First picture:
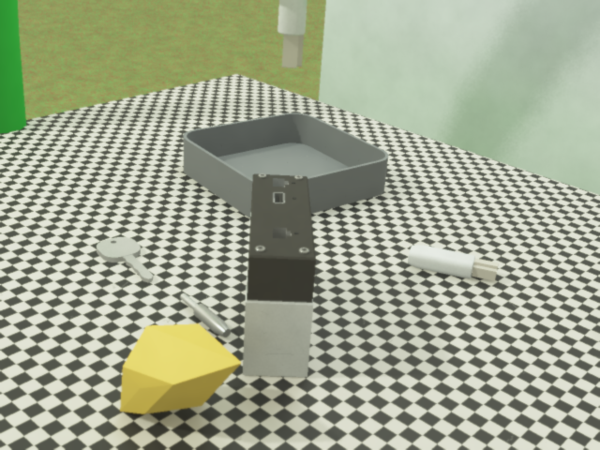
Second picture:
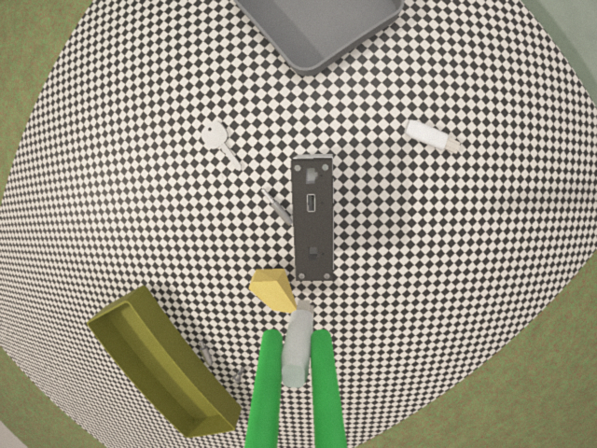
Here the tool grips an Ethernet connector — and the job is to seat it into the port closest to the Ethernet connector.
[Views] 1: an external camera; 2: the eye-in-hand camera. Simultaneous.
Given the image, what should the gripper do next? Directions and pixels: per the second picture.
Twist the Ethernet connector 2° counterclockwise, as seen from its rear end. Then guide it straight in.
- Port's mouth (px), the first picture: (279, 232)
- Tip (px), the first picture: (289, 64)
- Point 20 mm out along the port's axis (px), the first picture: (281, 196)
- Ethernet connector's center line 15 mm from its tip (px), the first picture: (291, 31)
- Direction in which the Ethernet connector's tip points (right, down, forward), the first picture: [-0.06, 0.89, 0.44]
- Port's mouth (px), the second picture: (312, 254)
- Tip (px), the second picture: (304, 308)
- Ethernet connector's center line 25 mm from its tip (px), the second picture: (300, 334)
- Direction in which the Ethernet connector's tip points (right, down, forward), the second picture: [0.10, -0.28, 0.96]
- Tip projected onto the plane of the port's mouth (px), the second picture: (312, 254)
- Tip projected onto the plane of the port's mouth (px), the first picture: (279, 232)
